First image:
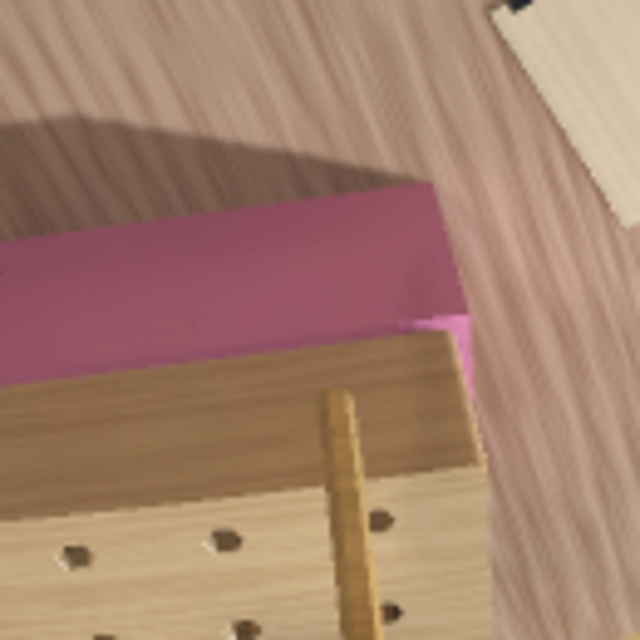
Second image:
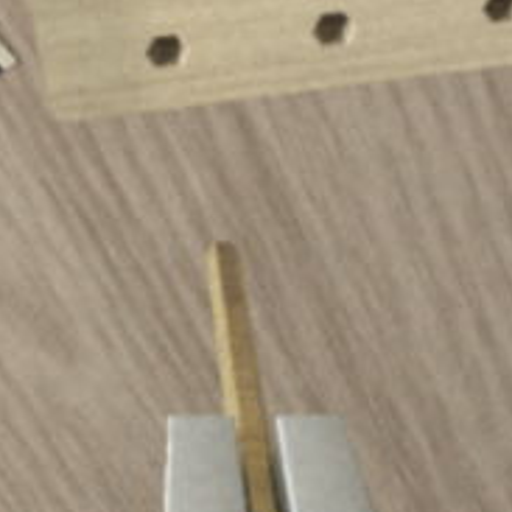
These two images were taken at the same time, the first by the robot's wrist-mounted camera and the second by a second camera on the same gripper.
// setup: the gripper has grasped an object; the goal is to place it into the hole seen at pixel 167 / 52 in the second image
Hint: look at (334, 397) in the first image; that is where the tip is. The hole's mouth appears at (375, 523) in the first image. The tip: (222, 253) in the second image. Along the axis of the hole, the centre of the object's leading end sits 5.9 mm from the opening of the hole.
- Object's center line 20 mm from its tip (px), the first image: (349, 520)
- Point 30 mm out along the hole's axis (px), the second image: (180, 184)
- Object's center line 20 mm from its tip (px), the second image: (234, 337)
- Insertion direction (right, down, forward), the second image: [0.01, -0.49, 0.87]
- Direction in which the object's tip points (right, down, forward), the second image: [0.02, -0.38, 0.93]
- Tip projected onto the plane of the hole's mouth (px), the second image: (219, 227)
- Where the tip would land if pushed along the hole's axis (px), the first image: (330, 368)

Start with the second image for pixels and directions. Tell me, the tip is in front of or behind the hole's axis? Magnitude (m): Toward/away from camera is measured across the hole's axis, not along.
Behind, 0.0313 m

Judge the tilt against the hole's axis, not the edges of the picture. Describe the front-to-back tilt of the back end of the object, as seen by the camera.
Leaning toward the camera

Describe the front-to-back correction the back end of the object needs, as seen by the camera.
Leaning away from the camera

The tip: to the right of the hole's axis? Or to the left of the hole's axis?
Right

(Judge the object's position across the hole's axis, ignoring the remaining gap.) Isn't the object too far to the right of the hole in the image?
Yes

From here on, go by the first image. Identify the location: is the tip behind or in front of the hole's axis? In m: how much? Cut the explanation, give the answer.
In front, 0.0314 m

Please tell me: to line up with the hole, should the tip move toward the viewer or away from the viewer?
Away
